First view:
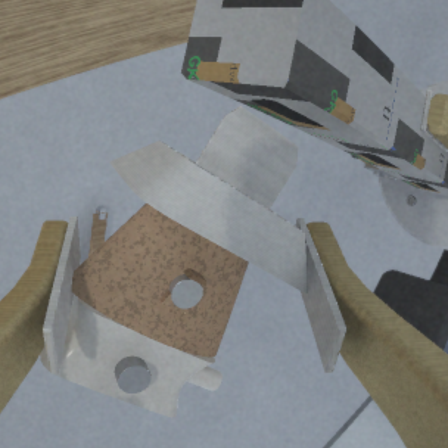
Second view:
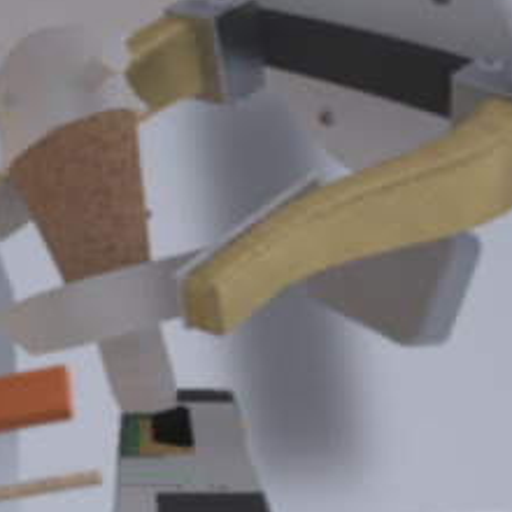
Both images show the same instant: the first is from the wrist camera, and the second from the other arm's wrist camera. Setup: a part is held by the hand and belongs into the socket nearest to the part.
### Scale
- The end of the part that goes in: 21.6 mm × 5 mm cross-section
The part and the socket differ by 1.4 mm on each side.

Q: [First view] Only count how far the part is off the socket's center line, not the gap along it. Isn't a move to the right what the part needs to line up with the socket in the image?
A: Yes

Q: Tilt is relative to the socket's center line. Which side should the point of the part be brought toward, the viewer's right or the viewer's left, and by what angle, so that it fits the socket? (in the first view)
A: The viewer's left, 19.0°

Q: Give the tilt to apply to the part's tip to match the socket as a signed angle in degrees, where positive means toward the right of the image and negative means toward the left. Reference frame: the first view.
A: -19.0°

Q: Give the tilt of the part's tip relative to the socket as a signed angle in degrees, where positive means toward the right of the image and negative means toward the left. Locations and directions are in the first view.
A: +19.0°

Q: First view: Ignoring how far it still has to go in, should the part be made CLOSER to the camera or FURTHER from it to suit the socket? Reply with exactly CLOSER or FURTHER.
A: CLOSER

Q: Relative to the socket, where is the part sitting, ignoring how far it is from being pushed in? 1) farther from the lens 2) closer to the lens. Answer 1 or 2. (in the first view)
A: 1
